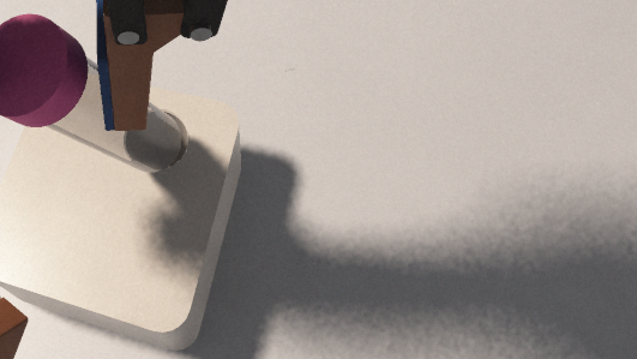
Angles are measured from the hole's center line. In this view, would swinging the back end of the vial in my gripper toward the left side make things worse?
Yes
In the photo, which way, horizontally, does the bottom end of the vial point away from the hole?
Right
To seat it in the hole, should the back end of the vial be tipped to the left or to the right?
right
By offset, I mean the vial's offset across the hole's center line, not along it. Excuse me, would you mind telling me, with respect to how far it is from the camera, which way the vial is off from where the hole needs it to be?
Too near the camera
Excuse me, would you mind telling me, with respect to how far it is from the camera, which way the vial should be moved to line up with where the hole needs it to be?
Farther from the camera
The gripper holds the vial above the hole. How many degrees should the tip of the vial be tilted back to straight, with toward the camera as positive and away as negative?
+5°
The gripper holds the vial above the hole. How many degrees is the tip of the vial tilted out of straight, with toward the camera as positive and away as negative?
-5°
